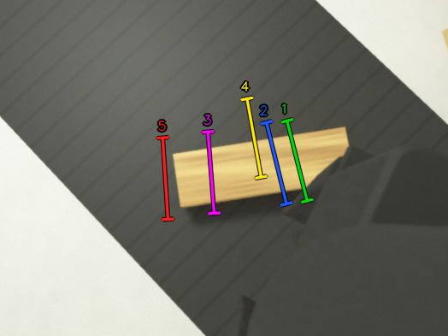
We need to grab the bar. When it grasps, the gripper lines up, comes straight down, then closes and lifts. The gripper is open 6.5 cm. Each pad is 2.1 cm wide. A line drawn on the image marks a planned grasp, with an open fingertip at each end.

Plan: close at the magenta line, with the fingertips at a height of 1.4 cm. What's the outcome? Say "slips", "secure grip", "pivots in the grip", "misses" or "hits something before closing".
secure grip
